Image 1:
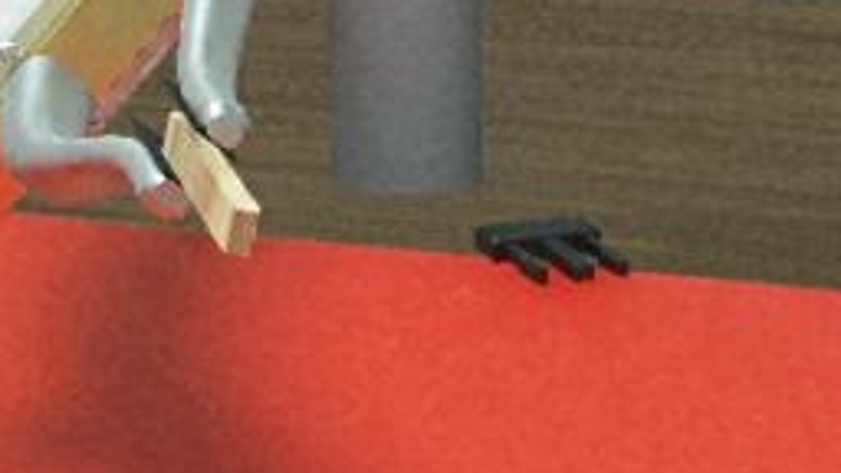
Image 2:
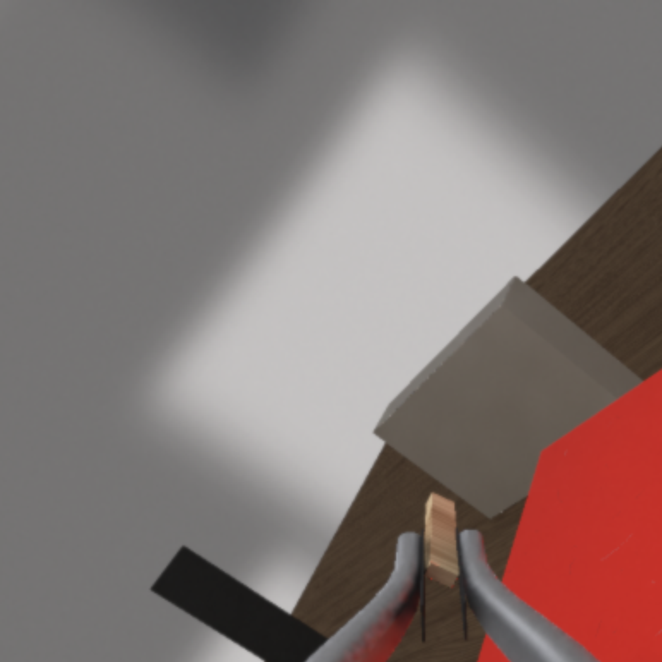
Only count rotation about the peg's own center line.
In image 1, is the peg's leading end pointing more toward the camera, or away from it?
Toward
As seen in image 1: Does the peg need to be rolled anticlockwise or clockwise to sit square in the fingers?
Clockwise
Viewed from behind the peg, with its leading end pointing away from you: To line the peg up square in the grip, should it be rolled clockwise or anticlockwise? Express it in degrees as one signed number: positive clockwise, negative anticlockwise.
-28.6
